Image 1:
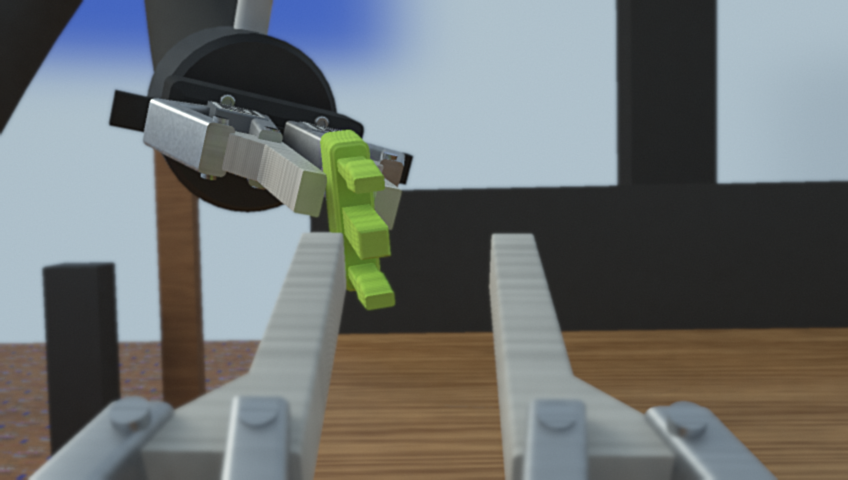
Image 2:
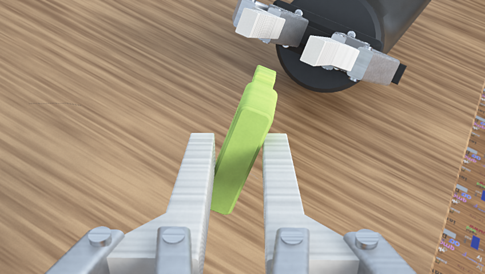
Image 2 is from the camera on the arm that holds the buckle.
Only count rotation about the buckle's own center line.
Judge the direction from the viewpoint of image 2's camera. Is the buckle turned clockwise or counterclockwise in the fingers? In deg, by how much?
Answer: Clockwise, 20 degrees
